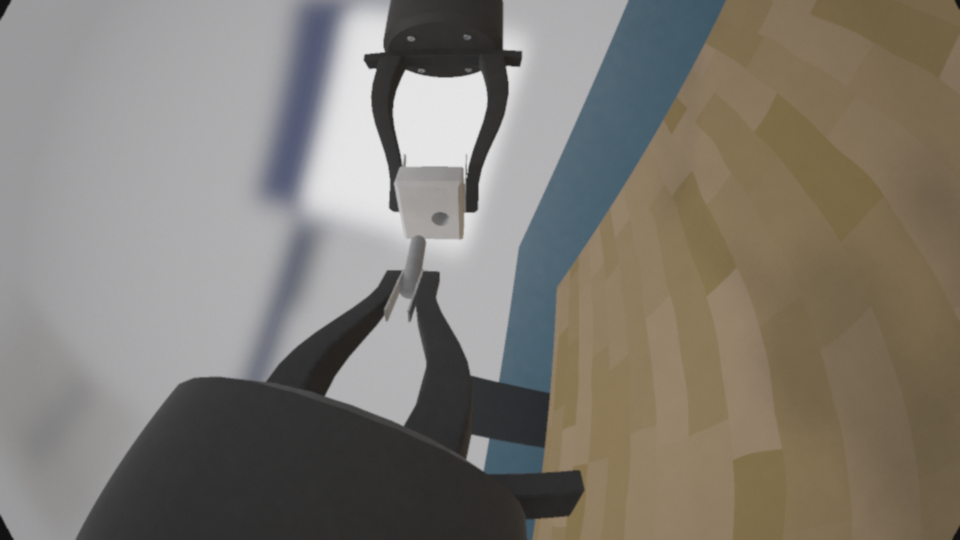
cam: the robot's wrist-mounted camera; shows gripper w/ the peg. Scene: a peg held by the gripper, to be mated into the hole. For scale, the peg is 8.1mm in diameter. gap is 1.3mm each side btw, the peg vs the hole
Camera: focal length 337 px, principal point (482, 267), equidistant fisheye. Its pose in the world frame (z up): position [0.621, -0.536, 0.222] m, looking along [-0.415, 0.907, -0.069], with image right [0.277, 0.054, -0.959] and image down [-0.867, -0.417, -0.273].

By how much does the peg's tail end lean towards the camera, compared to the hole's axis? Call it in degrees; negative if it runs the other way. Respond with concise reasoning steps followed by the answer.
If it were straight, the peg would be seen about 46° from end-on
It's seen about 47° from end-on
Its tail end leans 47 - 46 = 1° further from the camera, so its tip points nearer to the camera
Answer: -1
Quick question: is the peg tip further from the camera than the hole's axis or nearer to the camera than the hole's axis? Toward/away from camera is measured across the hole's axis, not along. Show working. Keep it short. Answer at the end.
Tip at (419, 237), hole at (440, 219)
Gap along the axis ≈ 23.8 mm
Pushed straight in, it lands at (425, 206)
Its miss has a component of 9.8 px nearer to the camera
Scale that way ≈ 1.34 px/mm
Offset = 9.8 / 1.34 = 7.3 mm
Answer: Nearer
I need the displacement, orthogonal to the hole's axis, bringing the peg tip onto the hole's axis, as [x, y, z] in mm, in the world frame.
[-6.1, 4.4, -9.5]
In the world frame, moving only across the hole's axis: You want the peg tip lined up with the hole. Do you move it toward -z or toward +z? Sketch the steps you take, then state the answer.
Move to the right ≈ 9.6 mm, along [0.06, 0.14, -0.99]
Move further from the camera ≈ 7.3 mm, along [-0.91, 0.41, 0.00]
z: 9.6 × -0.99 + 7.3 × 0.0 = -9.5 mm
Answer: -z
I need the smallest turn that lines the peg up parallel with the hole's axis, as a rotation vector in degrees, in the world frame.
[0, 0, 1]
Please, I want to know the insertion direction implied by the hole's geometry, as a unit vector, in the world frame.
[0.41, 0.90, 0.16]
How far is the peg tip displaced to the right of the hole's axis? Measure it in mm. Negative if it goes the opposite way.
-9.6
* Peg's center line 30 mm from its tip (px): (410, 286)
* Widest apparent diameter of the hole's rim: 19 px
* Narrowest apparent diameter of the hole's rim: 14 px
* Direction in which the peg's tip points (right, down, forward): [0.01, -0.78, 0.63]
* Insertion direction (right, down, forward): [0.01, -0.77, 0.64]
